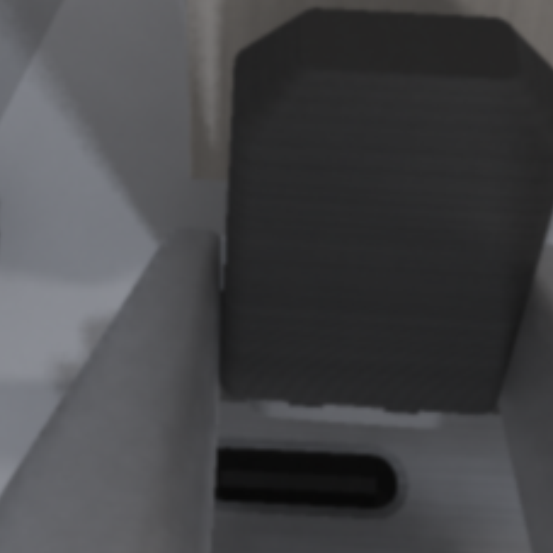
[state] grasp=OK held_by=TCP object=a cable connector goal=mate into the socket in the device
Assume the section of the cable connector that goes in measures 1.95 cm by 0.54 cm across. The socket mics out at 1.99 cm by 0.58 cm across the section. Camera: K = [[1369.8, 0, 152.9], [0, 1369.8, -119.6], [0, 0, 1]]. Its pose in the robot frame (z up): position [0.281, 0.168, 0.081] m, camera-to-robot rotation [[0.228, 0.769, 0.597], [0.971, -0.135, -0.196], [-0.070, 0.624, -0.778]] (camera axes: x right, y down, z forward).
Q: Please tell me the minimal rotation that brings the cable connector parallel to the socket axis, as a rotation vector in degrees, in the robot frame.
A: [0, -1, 2]
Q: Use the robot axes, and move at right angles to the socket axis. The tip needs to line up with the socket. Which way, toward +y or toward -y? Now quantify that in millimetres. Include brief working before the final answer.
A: Move to the right ≈ -4.3 mm, along [0.19, 0.98, 0.10]
Move away from the viewer ≈ -0.3 mm, along [0.02, 0.10, -0.99]
y: -4.3 × 0.98 + -0.3 × 0.1 = -4.2 mm
Final answer: 4.2 mm -y
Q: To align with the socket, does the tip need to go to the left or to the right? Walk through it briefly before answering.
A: Tip at (349, 397), socket at (297, 477)
Gap along the axis ≈ 15.4 mm
Pushed straight in, it lands at (341, 481)
Its miss has a component of 43.7 px to the right
Scale that way ≈ 10.12 px/mm
Offset = 43.7 / 10.12 = 4.3 mm
Final answer: left
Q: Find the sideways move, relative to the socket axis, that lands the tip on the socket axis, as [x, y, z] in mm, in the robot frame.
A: [-0.8, -4.2, -0.1]
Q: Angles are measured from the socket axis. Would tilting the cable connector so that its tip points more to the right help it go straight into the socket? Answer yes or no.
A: yes
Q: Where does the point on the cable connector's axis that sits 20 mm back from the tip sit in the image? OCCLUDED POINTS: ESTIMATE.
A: (370, 269)
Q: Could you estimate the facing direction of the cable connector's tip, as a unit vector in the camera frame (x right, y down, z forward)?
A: [0.00, 0.77, 0.63]
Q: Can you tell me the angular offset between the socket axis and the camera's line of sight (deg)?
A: 28
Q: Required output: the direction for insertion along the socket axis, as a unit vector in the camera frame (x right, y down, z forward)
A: [0.03, 0.78, 0.62]
